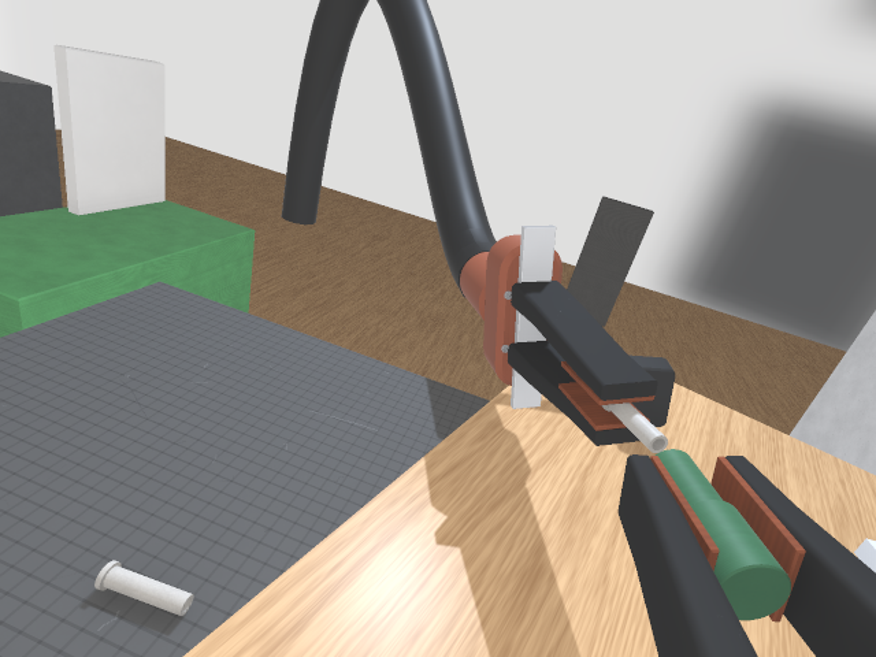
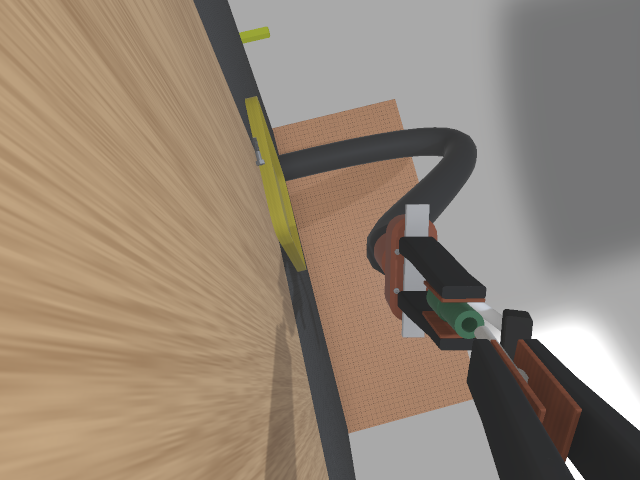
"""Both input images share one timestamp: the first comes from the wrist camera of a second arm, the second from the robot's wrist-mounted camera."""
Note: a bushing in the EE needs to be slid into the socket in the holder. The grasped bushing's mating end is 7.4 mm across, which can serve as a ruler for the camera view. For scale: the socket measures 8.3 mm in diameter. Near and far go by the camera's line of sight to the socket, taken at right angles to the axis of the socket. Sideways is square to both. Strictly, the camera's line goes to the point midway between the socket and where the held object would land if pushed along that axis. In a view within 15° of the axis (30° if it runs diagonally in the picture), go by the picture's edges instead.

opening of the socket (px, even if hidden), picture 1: (669, 468)
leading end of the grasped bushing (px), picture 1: (658, 444)
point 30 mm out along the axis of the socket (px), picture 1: (636, 420)
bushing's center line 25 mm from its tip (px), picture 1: (622, 409)
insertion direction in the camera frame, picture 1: [0.00, 0.36, -0.93]
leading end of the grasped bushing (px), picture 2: (481, 332)
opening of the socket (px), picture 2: (469, 324)
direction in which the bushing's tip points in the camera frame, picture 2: [0.01, -0.34, 0.94]
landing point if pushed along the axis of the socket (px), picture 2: (471, 322)
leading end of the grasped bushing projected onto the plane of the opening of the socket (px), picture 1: (673, 466)

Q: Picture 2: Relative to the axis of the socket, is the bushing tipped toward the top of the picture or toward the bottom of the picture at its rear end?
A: down

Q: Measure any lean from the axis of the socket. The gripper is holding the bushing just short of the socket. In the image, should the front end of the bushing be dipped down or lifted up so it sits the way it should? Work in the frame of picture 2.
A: down

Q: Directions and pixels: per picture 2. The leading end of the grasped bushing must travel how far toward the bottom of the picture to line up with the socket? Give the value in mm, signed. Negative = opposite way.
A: 1.6

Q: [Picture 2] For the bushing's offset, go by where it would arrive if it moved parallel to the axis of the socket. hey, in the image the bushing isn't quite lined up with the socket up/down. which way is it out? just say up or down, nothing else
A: up

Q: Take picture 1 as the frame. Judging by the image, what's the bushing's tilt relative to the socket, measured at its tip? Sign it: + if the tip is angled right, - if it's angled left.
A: 9°

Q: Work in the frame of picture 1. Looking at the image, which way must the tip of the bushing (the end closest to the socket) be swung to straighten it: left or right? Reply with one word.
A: left
